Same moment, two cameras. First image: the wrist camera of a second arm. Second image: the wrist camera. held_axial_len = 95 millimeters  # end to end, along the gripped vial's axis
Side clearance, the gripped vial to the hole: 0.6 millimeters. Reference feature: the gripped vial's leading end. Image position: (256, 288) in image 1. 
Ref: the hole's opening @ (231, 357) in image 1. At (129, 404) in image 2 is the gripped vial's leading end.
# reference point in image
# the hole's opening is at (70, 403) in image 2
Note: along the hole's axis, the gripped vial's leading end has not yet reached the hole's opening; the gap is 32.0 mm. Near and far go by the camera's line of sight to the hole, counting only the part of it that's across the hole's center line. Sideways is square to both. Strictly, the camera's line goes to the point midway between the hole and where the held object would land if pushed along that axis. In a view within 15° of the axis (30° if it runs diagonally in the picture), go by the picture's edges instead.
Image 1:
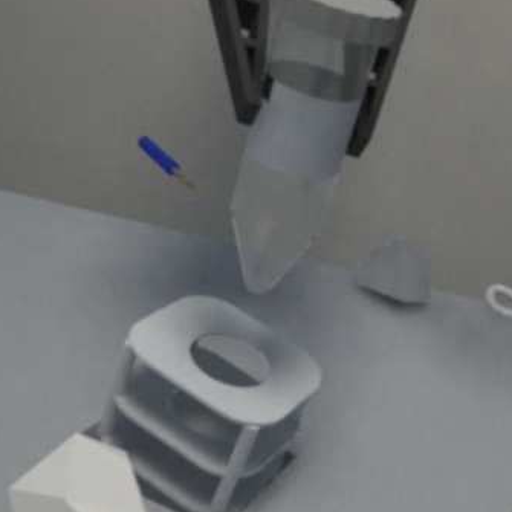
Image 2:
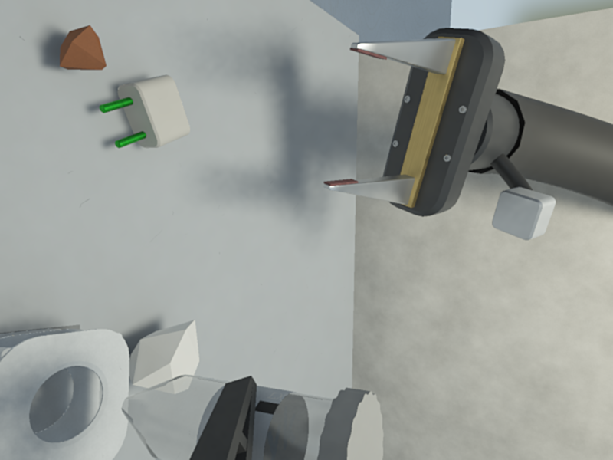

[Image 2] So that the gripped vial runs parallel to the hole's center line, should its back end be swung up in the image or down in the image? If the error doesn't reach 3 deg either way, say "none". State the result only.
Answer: none
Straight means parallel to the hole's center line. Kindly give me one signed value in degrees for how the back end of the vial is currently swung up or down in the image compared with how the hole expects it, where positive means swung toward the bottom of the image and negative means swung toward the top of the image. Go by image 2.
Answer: +2°
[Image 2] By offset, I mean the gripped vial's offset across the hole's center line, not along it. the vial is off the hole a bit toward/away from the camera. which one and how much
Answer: away, 3.9 mm
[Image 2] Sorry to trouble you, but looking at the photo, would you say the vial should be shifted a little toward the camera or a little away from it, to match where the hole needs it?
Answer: toward
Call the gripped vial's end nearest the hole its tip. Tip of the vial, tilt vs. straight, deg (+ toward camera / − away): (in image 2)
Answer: 4°
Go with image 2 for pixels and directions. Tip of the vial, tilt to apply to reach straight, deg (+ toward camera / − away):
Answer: -4°
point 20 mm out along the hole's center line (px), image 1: (249, 311)
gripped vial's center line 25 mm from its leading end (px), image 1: (275, 220)
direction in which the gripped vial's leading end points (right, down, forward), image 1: [-0.28, 0.81, 0.52]
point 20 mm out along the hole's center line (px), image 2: (98, 408)
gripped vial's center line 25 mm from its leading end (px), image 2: (177, 416)
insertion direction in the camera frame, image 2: [-0.87, 0.12, 0.48]
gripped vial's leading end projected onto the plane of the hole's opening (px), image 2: (82, 397)
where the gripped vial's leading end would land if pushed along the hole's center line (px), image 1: (227, 364)
